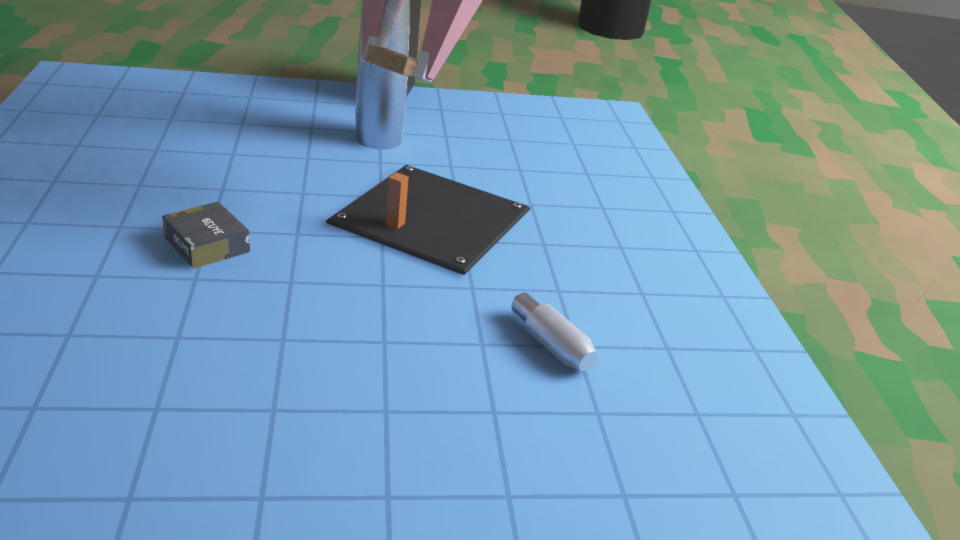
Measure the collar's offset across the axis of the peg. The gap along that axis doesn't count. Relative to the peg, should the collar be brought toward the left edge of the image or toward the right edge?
It should be brought toward the right edge.
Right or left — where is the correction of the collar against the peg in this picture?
Right
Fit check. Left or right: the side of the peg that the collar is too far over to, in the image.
Left
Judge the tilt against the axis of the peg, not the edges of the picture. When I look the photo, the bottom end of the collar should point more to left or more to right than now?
right
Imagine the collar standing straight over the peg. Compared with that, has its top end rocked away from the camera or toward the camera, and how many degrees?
Away from the camera, 17.5 degrees.
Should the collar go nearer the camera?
Yes
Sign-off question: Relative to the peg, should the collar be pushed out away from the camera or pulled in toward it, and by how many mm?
In toward the camera, 9 mm
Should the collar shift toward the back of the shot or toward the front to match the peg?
Toward the front
